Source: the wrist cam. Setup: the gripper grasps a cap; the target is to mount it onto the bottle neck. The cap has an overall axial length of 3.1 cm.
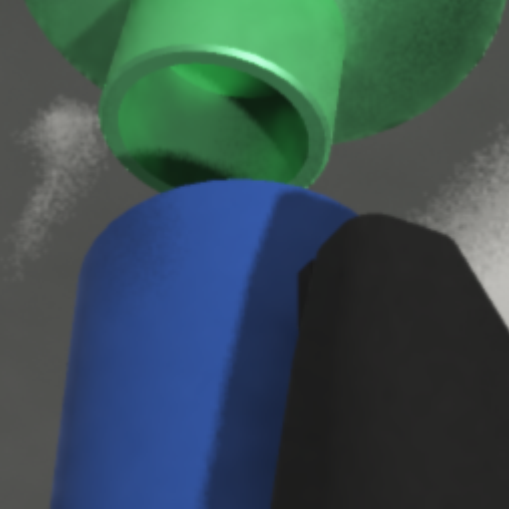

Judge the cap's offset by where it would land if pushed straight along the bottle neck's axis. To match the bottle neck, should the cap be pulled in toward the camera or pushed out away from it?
Pushed out
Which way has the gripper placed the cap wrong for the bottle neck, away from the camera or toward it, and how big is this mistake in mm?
Toward the camera, 1.9 mm.
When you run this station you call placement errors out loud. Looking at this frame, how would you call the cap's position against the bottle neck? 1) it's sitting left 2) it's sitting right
2
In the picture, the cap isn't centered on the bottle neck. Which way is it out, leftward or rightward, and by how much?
Rightward, 4.8 mm
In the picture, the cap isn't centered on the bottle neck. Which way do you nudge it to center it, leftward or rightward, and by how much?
Leftward, 4.8 mm
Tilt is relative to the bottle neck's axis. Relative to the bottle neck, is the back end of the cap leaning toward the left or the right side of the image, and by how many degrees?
Toward the right side, 8.4 degrees
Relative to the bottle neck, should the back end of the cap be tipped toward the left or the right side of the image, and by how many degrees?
Toward the left side, 8.4 degrees
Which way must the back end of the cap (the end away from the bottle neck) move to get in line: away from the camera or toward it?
Away from the camera
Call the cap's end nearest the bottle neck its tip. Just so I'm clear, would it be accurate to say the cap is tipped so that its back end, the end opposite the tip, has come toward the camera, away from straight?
Yes
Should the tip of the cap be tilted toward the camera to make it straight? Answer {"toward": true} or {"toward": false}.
{"toward": true}
